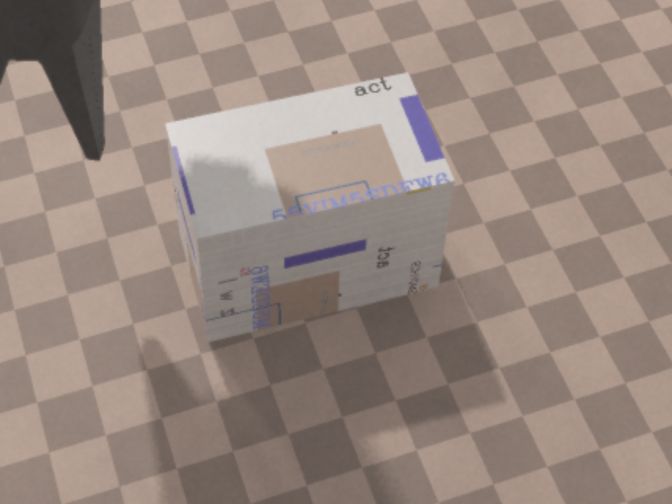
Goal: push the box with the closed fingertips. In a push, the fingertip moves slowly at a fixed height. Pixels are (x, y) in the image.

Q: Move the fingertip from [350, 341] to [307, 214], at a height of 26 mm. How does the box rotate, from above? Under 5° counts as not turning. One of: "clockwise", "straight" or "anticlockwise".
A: straight
